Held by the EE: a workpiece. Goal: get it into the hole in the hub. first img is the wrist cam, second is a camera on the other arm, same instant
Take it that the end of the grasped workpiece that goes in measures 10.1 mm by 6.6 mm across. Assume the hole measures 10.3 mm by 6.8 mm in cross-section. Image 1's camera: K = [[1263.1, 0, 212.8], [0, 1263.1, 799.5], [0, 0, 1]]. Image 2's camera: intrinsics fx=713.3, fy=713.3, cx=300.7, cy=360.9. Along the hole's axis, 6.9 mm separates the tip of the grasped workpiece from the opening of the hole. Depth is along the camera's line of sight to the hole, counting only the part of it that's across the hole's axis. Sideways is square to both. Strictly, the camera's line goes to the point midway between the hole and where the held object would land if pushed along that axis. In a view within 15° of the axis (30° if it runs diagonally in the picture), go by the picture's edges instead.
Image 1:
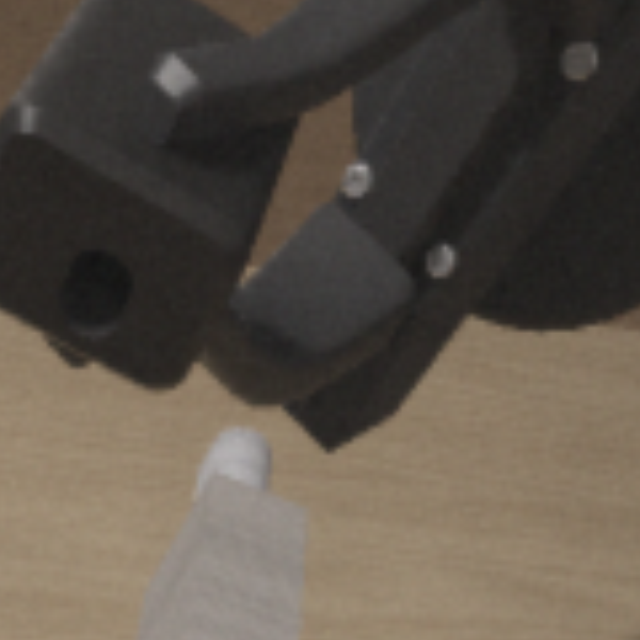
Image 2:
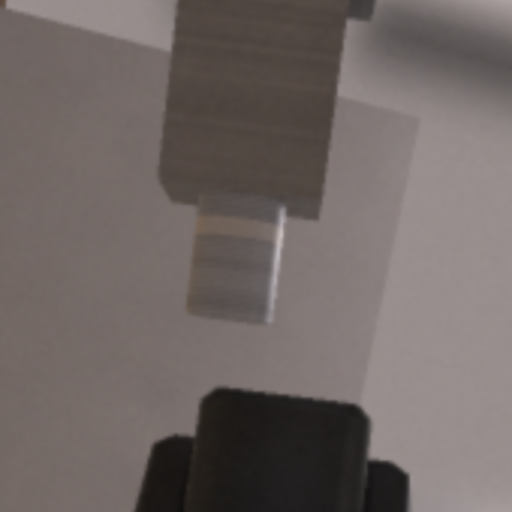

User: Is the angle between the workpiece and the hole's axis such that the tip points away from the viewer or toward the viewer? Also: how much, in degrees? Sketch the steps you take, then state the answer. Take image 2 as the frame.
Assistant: Tip at [228, 318]
30 mm back along its center line: [259, 64]
If it were straight, that would be at [263, 79]
The difference has a component of 15.3 px toward the viewer
At about 4.54 px/mm, that's 15.3 / 4.54 = 3.4 mm
Its tail end leans asin(3.4 / 30) = 7° that way, so its tip points away from the viewer
Answer: away, 7 degrees
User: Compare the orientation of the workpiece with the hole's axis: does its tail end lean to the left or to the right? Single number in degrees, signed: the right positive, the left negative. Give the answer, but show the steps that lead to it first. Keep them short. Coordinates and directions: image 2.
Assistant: Tip at [228, 318]
30 mm back along its center line: [259, 64]
If it were straight, that would be at [263, 79]
The difference has a component of 4.0 px to the left
At about 8.43 px/mm, that's 4.0 / 8.43 = 0.5 mm
Its tail end leans asin(0.5 / 30) = 1° that way, so its tip points to the right
Answer: -1
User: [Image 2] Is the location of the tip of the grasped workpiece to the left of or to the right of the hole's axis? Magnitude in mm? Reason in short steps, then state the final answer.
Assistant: Tip at [228, 318], hole at [271, 400]
Gap along the axis ≈ 6.9 mm
Pushed straight in, it lands at [219, 377]
Its miss has a component of 53.5 px to the left
Scale that way ≈ 7.81 px/mm
Offset = 53.5 / 7.81 = 6.9 mm
Answer: left, 6.9 mm
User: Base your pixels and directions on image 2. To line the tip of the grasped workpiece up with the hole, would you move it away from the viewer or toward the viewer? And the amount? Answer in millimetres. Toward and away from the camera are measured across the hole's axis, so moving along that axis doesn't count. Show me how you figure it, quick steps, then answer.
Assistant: Image 2: tip at [228, 318], hole at [271, 400]
Image 1: tip at [235, 462], hole at [94, 294]
Let g be the gap along the axis, d the offset away from image 2's camera, and s the offset to the right in image 2
s ≈ -6.9 mm
In image 2 it looks 8.8 mm out along the axis: 1.0 g - 0.09 d = 8.8
In image 1 it looks 21.0 mm across the axis (right is positive): -0.99 d - 0.12 s = 21.0
Solving: g = 7.0 mm, d = -20.4 mm
Answer: away, 20.4 mm
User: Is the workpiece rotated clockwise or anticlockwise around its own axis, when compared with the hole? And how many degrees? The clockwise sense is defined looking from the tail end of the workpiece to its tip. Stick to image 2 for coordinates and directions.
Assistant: anticlockwise, 2 degrees
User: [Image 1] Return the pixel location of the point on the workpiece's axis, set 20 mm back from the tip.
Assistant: [217, 594]
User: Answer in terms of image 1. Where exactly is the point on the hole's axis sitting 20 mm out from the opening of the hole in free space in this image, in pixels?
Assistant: [40, 403]
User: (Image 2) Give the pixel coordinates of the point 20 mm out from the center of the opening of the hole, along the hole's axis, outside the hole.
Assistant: [289, 266]
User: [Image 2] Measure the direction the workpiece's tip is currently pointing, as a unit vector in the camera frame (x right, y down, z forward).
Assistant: [-0.12, 0.99, -0.04]
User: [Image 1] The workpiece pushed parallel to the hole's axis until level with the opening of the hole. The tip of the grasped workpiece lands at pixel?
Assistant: [247, 425]
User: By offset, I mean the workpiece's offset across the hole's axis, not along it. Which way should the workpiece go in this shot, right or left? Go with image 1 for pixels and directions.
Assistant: It should go left.
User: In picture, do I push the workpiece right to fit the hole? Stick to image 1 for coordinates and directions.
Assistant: No
